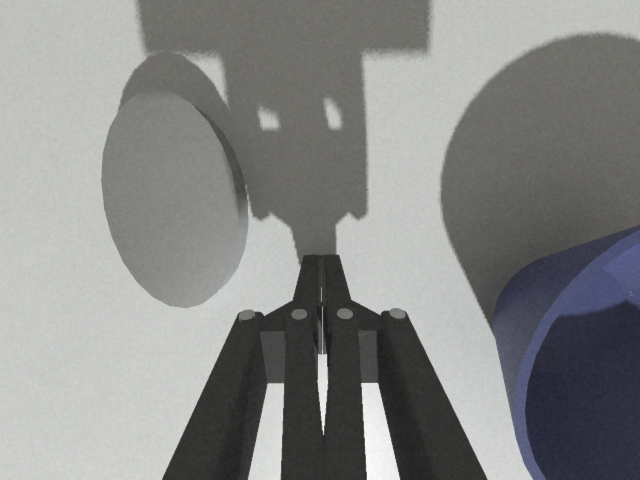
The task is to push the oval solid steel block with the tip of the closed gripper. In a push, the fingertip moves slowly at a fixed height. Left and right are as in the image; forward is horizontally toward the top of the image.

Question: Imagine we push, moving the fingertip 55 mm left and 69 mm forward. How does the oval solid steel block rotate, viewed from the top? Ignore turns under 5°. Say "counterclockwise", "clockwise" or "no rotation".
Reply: counterclockwise

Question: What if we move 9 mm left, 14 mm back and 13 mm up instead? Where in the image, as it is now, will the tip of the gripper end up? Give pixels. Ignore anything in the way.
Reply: (300, 318)
